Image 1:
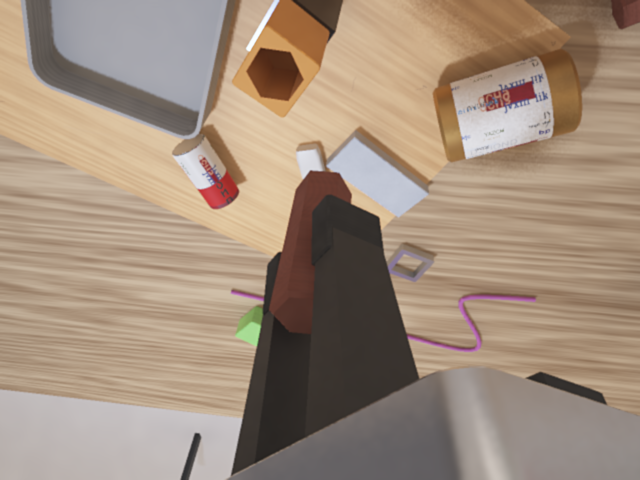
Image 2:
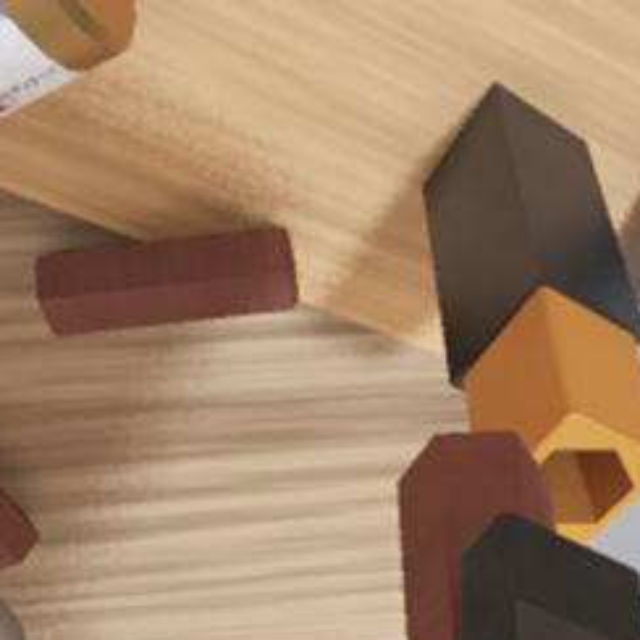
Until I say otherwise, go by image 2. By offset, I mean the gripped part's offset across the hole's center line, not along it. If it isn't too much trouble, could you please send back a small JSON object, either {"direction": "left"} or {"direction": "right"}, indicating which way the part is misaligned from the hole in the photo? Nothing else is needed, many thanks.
{"direction": "left"}
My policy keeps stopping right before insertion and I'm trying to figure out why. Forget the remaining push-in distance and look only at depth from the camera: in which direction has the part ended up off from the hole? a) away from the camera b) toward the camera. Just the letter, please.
b
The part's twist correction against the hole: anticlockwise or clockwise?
The twist correction is clockwise.
